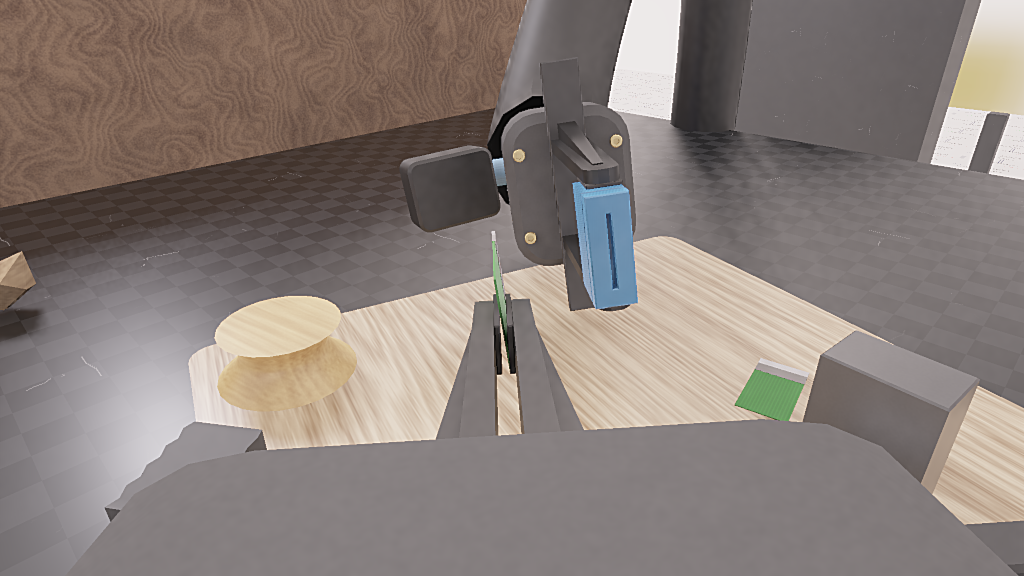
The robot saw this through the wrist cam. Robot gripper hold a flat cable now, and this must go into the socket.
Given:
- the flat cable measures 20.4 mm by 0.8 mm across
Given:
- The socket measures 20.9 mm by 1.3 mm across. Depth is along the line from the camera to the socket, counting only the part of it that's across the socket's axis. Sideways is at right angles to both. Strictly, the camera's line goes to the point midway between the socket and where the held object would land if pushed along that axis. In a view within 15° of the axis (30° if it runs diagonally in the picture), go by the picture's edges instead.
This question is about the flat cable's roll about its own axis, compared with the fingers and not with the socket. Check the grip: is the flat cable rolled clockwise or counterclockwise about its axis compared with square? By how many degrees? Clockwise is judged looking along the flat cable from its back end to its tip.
counterclockwise, 6.1°

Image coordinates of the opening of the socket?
x=612, y=252

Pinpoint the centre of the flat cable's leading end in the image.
x=499, y=268

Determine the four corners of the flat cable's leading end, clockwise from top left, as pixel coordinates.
x=491, y=231, x=494, y=231, x=507, y=304, x=504, y=304

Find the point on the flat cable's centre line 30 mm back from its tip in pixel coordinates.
x=502, y=310

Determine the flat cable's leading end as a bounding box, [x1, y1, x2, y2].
[491, 231, 507, 304]

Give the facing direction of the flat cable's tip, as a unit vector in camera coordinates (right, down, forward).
[-0.04, -0.33, 0.94]

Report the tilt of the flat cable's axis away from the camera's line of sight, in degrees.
17.3°

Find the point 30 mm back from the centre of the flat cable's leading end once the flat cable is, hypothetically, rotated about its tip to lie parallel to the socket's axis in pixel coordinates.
x=502, y=310

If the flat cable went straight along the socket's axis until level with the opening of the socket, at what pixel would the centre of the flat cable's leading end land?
x=499, y=265
